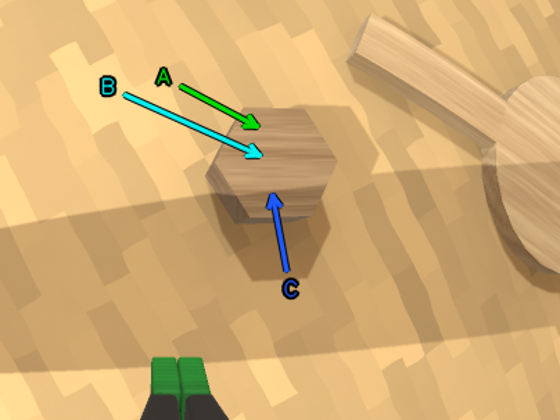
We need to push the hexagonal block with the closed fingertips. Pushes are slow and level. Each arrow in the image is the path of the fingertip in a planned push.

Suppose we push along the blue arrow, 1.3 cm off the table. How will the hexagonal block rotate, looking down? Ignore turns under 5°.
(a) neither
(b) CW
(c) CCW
a
